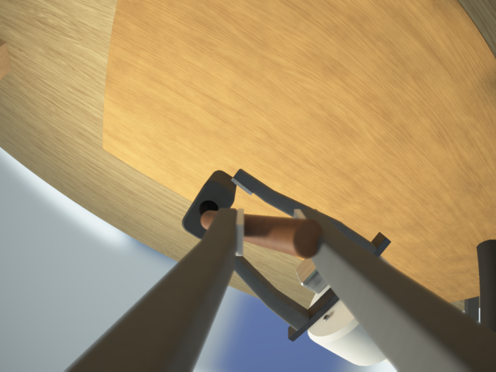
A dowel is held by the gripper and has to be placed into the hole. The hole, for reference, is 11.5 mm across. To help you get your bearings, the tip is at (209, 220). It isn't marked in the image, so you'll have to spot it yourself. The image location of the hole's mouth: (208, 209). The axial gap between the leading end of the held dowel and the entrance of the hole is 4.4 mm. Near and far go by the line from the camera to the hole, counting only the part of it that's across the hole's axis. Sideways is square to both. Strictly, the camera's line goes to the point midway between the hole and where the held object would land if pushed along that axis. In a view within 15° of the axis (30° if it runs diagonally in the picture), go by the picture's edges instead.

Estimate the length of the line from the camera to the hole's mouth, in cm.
14.8 cm
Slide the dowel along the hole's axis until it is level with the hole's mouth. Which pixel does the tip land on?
(210, 217)
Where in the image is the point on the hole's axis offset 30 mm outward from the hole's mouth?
(200, 229)
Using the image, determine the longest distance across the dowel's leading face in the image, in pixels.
17 px
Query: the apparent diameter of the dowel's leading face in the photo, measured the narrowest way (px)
16 px
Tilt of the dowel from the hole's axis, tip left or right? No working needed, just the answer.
left
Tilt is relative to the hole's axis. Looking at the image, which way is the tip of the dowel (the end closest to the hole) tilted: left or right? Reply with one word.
left
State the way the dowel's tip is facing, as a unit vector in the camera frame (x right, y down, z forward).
[-0.44, 0.06, 0.89]
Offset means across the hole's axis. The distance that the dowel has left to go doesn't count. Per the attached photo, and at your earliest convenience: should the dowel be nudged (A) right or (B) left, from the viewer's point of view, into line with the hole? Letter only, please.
B
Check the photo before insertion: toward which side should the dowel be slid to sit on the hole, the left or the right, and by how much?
The left, 3 mm
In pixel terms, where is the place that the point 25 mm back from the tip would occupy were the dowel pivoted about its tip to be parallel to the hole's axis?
(202, 237)
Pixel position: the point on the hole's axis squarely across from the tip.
(207, 212)
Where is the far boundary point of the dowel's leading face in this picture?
(207, 228)
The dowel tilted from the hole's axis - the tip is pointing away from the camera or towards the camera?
away
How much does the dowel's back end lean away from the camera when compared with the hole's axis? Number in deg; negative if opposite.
-25
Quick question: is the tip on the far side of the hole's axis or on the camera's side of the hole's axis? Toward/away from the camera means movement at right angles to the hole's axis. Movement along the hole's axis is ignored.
far side
